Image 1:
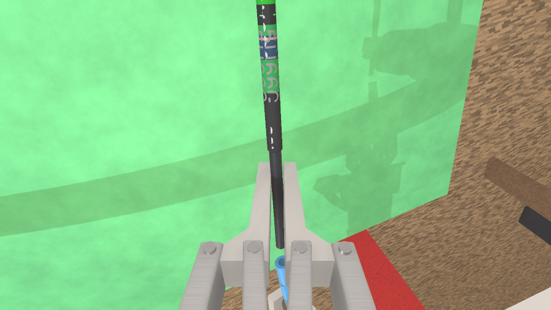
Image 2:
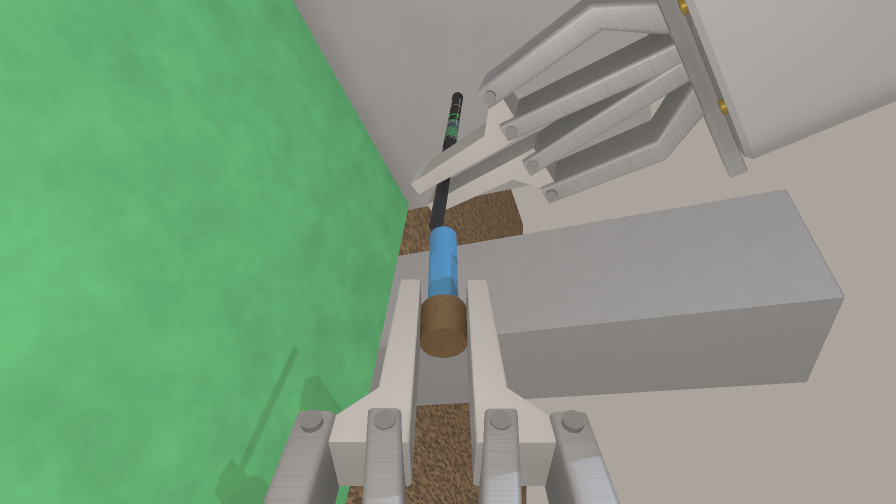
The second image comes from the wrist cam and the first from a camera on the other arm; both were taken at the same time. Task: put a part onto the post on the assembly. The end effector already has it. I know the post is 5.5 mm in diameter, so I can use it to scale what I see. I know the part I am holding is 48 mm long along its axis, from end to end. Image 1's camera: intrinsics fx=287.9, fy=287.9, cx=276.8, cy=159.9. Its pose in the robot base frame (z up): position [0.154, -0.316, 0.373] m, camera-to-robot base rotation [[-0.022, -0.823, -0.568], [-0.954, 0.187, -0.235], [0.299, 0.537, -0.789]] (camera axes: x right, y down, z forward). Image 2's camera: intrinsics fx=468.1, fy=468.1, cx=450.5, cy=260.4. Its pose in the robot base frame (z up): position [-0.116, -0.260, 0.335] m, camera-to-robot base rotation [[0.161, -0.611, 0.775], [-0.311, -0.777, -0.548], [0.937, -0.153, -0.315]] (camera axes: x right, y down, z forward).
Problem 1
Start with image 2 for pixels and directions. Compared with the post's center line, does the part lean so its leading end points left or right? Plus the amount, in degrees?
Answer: left, 5.3°
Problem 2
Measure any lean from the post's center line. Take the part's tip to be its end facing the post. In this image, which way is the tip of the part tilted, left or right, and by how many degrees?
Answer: Left, 5.3 degrees
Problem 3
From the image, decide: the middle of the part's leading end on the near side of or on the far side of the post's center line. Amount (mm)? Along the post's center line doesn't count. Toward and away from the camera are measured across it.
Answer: near side, 1.9 mm
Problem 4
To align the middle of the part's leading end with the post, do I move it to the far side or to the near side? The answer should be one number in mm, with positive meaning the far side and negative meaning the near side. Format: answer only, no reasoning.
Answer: 1.9
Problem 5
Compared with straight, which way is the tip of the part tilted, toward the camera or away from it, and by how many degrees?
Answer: Toward the camera, 5.5°
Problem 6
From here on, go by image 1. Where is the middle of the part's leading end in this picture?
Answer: x=283, y=261
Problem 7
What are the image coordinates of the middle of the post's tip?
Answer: x=281, y=245
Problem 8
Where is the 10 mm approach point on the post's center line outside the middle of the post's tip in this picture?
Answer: x=281, y=258
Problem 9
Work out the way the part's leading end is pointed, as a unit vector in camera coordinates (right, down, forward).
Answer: [-0.18, -0.86, -0.47]
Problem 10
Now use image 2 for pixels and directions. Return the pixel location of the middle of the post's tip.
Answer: x=436, y=226
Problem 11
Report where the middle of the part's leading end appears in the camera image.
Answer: x=443, y=236
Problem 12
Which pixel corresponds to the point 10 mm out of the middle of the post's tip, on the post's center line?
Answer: x=433, y=241
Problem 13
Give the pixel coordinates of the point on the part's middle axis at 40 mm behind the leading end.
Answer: x=443, y=321
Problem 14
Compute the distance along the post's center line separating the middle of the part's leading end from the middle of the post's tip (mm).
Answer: 8.6 mm
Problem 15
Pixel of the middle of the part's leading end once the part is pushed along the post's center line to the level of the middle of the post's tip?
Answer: x=445, y=223
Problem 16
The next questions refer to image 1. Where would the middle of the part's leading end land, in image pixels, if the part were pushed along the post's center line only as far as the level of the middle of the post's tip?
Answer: x=282, y=250
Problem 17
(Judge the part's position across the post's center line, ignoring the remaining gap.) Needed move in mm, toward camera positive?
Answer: -3.6 mm
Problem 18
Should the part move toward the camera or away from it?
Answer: away
